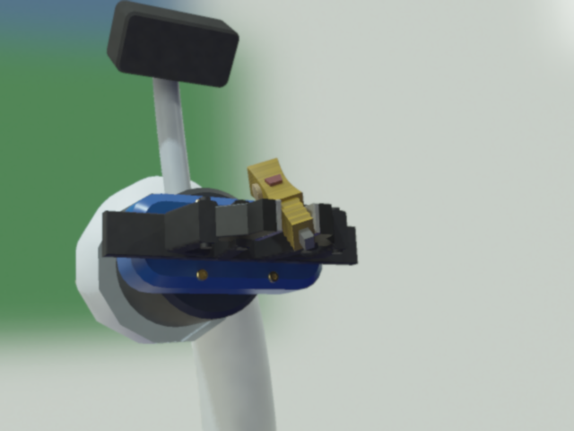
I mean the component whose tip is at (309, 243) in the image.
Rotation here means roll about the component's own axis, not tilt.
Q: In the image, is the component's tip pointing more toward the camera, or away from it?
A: Toward

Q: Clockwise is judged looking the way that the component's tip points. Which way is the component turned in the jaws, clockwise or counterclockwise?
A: Clockwise

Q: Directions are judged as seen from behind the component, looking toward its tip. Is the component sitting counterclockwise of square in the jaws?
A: No

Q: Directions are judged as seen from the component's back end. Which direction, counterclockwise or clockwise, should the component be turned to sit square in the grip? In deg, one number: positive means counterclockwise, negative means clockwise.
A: 25
